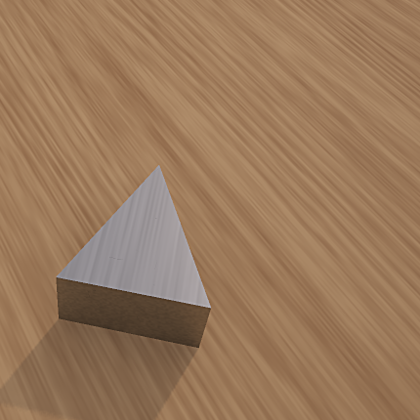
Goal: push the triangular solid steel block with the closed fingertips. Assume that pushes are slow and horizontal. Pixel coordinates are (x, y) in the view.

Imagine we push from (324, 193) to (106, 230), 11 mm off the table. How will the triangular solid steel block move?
It slides, and turns counterclockwise by about 65° (seen from above).

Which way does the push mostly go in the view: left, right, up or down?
left
